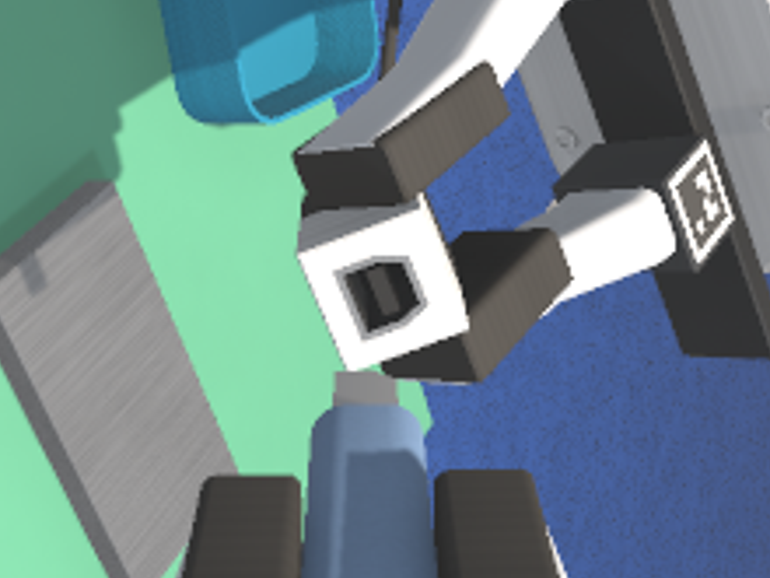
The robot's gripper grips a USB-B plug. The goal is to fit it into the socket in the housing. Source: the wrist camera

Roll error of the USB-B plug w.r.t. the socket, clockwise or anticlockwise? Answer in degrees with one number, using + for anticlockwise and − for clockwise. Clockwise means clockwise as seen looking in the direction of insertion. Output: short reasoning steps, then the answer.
Across its leading end, its midline runs from (334, 401) to (397, 400)
Matched to the socket, that would run from (337, 411) to (394, 390)
So it's rolled about 20° clockwise
Answer: -20
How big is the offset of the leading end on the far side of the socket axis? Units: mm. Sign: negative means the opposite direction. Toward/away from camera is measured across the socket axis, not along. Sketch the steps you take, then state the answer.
Leading end at (366, 400), socket at (383, 293)
Gap along the axis ≈ 11.9 mm
Pushed straight in, it lands at (364, 353)
Its miss has a component of 59.0 px further from the camera
Scale that way ≈ 7.35 px/mm
Offset = 59.0 / 7.35 = 8.0 mm
Answer: 8.0
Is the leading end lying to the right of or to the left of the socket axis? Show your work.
Leading end at (366, 400), socket at (383, 293)
Gap along the axis ≈ 11.9 mm
Pushed straight in, it lands at (364, 353)
Its miss has a component of 20.8 px to the left
Scale that way ≈ 7.91 px/mm
Offset = 20.8 / 7.91 = 2.6 mm
Answer: left
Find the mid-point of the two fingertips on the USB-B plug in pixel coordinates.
(369, 557)
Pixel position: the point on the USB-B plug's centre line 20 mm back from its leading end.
(368, 499)
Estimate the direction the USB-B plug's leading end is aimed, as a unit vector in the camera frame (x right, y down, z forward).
[-0.01, -0.21, 0.98]
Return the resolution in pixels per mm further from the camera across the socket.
7.4
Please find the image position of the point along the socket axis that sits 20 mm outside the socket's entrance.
(387, 369)
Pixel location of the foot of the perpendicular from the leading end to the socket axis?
(385, 336)
